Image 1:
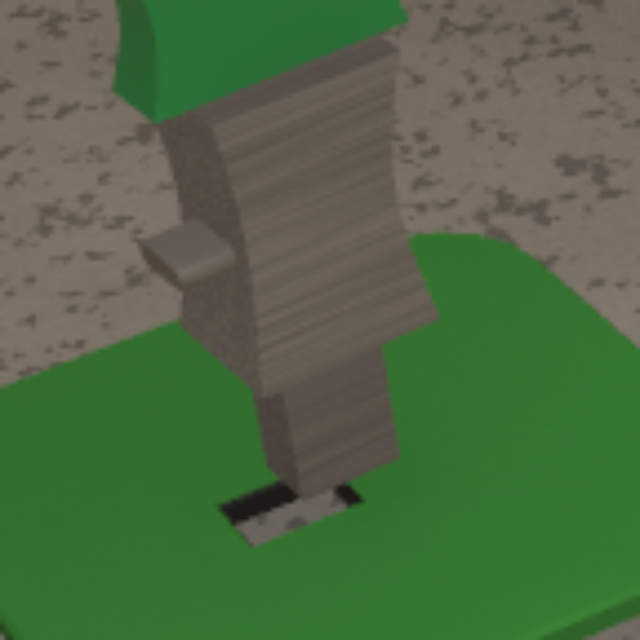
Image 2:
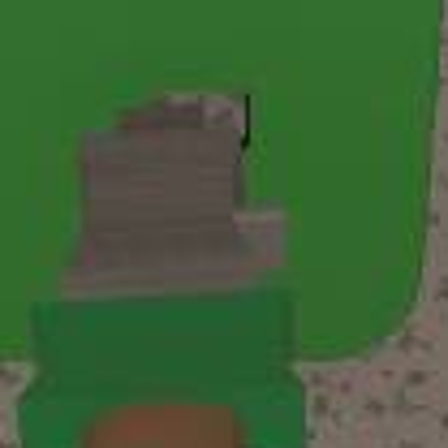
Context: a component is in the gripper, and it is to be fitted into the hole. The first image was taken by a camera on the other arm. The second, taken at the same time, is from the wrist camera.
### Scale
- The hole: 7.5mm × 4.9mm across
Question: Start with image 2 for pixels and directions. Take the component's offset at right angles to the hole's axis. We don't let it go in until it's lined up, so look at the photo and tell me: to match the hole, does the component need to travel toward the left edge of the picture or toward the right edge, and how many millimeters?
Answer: Toward the right edge, 3.3 mm
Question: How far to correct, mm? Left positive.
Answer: -3.3 mm
